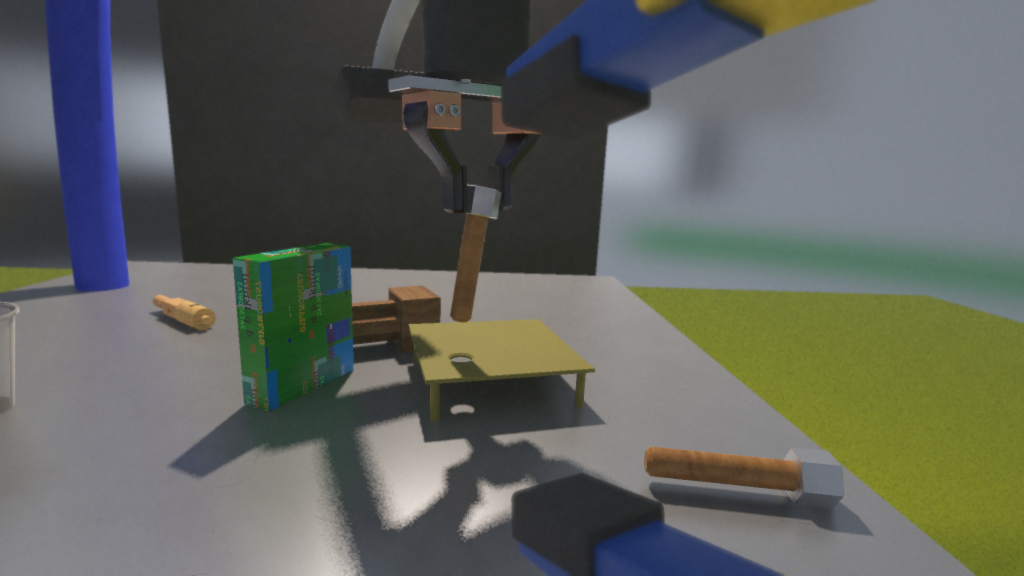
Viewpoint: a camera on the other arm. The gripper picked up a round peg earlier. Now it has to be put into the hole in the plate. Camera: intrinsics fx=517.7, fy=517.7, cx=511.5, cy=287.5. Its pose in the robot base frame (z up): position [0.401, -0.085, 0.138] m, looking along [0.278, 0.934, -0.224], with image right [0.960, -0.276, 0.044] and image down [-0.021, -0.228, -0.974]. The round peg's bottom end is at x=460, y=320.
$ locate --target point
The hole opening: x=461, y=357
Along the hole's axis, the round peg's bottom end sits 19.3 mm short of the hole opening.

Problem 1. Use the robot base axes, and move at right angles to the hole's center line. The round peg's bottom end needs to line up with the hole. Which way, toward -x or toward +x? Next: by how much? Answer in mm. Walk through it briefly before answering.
Move to the right ≈ 1.0 mm, along [0.98, -0.19, 0.00]
Move further from the camera ≈ -6.6 mm, along [0.19, 0.98, 0.00]
x: 1.0 × 0.98 + -6.6 × 0.19 = -0.3 mm
Final answer: -x, 0.3 mm

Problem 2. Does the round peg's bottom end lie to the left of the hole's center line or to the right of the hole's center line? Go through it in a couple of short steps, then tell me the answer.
Lower end at x=460, y=320, hole at x=461, y=357
Gap along the axis ≈ 19.3 mm
Pushed straight in, it lands at x=459, y=353
Its miss has a component of 1.8 px to the left
Scale that way ≈ 1.78 px/mm
Offset = 1.8 / 1.78 = 1.0 mm
Final answer: left

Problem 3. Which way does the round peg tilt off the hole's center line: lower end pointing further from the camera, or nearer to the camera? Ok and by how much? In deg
nearer, 5°

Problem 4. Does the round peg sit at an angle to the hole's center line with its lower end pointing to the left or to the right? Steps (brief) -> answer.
Lower end at x=460, y=320
50 mm back along its center line: x=474, y=232
If it were straight, that would be at x=462, y=231
The difference has a component of 12.6 px to the right
At about 1.84 px/mm, that's 12.6 / 1.84 = 6.8 mm
Its tail end leans asin(6.8 / 50) = 8° that way, so its lower end points to the left
Final answer: left

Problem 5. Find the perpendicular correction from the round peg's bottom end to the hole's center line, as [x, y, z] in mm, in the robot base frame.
[-0.2, -6.7, 0.0]

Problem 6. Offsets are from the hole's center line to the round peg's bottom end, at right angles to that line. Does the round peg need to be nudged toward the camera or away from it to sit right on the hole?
Toward it

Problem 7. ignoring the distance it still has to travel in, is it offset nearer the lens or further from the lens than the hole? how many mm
further from the lens, 6.6 mm

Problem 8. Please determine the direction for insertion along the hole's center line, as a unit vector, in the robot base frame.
[0.00, 0.00, -1.00]
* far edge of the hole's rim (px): x=461, y=353
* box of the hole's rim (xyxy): [449, 353, 472, 361]
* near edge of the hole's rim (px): x=460, y=361
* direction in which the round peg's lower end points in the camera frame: [-0.17, 0.98, 0.12]
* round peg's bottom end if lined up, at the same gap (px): x=461, y=324
